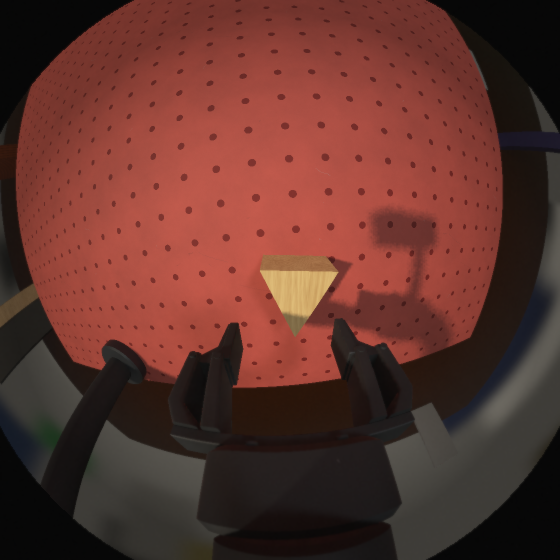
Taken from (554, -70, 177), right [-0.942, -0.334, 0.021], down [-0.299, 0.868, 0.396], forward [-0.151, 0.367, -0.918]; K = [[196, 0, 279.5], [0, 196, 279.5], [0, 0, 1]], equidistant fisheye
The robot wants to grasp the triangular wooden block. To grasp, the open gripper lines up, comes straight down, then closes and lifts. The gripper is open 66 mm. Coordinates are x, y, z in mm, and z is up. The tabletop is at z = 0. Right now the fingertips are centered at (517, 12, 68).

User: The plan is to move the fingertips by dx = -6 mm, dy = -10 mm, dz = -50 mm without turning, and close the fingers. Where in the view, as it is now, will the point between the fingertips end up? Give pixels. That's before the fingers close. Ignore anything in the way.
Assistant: (294, 294)

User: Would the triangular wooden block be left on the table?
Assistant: No.
